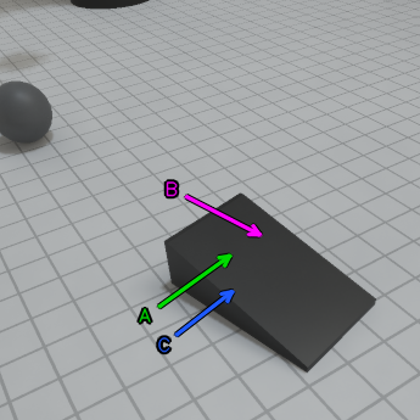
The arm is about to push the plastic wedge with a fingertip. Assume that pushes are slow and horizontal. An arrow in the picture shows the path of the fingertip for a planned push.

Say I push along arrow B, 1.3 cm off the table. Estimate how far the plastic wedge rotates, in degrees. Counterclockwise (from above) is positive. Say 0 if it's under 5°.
-18
